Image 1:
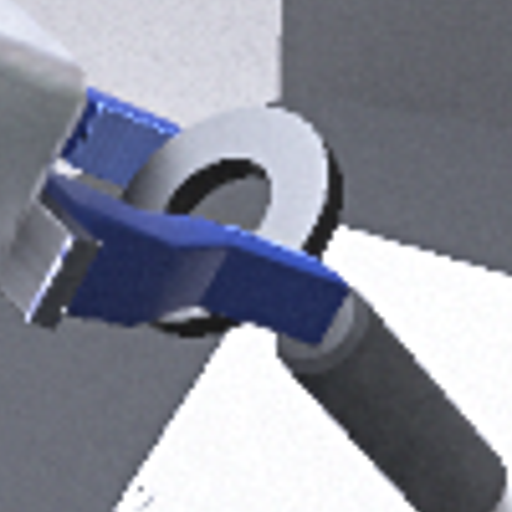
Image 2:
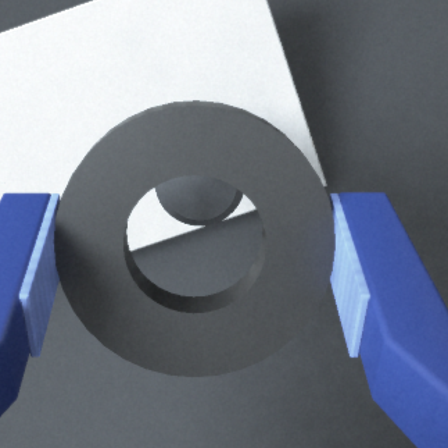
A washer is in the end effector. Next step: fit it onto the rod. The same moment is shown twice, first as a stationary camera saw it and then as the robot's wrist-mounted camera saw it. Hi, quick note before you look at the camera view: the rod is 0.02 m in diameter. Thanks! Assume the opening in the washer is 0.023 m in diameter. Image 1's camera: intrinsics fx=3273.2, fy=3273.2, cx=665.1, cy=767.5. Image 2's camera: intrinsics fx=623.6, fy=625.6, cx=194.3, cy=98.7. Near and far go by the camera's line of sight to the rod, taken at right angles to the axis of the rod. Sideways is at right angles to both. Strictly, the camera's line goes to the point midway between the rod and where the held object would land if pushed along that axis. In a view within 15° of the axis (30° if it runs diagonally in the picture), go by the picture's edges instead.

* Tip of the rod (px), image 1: (316, 323)
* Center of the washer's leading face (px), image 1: (232, 231)
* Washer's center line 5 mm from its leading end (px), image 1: (218, 214)
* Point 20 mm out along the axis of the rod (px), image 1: (261, 261)
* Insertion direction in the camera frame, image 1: [0.40, 0.44, 0.80]
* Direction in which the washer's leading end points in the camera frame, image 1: [0.40, 0.44, 0.80]
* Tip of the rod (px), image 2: (200, 184)
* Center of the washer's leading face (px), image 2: (194, 232)
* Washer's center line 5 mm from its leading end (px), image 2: (194, 243)
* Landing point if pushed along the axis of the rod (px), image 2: (194, 185)
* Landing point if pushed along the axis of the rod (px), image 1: (312, 321)
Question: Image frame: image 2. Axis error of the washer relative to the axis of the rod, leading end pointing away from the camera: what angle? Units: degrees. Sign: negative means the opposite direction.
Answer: 0.0
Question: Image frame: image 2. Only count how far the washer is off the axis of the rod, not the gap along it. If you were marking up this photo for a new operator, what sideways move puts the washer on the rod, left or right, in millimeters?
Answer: Right, 1.1 mm
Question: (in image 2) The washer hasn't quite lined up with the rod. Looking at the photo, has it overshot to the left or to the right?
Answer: It has overshot to the left.
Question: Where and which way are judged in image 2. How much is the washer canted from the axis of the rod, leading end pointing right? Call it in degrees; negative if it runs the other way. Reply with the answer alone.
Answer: -0.3
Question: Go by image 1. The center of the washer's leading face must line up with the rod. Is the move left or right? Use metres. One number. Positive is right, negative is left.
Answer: 0.0004
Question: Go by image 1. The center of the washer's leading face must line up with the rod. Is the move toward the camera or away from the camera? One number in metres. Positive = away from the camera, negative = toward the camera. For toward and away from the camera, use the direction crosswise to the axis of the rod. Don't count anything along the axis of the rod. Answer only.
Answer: -0.0011
